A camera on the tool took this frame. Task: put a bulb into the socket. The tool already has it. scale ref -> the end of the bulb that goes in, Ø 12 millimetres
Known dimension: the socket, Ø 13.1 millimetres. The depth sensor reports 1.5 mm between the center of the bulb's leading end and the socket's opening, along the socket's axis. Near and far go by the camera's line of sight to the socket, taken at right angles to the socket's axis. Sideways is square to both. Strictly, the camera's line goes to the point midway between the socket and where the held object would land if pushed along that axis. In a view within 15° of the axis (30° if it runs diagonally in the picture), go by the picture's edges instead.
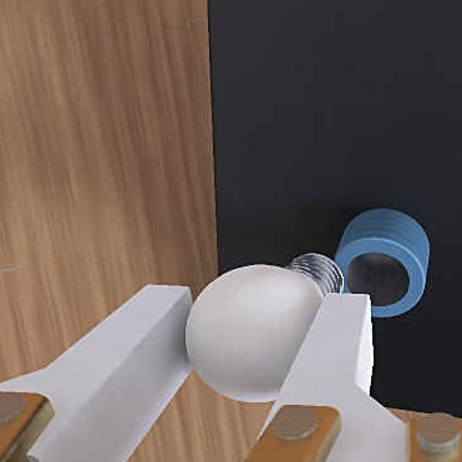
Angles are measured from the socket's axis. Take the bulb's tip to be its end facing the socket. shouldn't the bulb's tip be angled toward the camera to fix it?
yes

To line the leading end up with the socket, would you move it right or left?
right

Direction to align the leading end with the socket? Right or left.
right

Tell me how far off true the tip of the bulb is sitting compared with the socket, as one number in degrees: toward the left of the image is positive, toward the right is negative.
-10°

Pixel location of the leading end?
(316, 280)

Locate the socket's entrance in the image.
(377, 280)

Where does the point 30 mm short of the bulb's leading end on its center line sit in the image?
(247, 345)

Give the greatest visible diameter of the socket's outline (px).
65 px

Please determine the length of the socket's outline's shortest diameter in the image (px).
53 px

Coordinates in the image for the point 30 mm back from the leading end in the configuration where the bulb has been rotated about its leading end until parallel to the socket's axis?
(271, 384)
